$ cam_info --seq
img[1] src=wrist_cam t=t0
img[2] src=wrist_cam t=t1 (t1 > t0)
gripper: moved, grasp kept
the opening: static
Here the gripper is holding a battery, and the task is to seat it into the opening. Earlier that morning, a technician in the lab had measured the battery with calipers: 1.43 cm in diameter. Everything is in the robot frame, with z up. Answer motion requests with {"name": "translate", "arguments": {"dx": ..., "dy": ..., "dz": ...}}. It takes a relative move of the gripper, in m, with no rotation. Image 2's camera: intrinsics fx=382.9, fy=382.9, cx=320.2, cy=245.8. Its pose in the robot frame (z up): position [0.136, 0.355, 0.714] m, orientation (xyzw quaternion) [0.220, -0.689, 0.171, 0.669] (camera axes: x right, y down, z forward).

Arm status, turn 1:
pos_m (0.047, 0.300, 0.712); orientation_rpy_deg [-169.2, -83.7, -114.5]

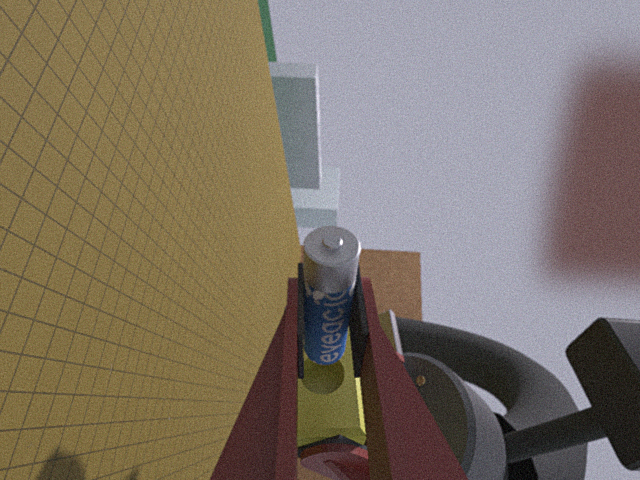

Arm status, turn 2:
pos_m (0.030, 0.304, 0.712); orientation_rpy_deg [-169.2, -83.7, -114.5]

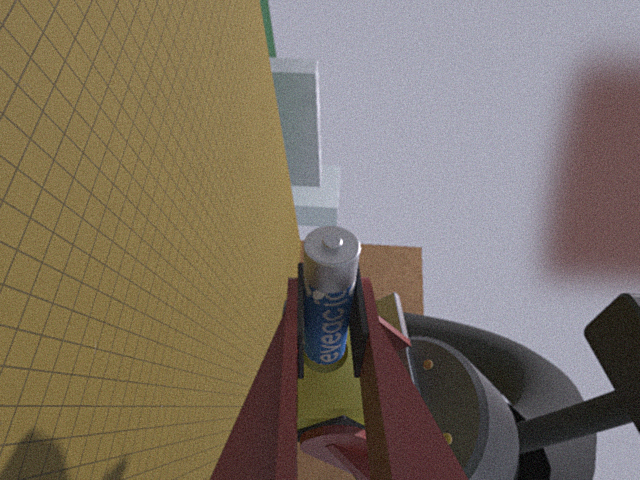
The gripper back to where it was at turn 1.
{"name": "translate", "arguments": {"dx": 0.017, "dy": -0.004, "dz": 0.000}}

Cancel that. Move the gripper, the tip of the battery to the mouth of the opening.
{"name": "translate", "arguments": {"dx": -0.004, "dy": 0.000, "dz": 0.000}}
